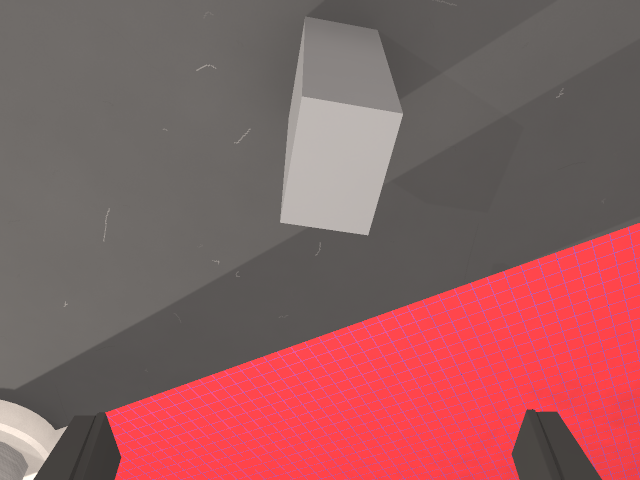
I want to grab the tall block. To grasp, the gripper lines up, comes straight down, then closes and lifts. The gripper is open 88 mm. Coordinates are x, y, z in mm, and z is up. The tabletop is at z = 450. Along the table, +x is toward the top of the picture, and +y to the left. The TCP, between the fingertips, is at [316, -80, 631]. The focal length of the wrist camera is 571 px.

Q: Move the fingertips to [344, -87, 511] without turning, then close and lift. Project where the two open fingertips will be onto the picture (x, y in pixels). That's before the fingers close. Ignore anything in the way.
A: [213, 98] and [458, 97]

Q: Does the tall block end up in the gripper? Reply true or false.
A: true
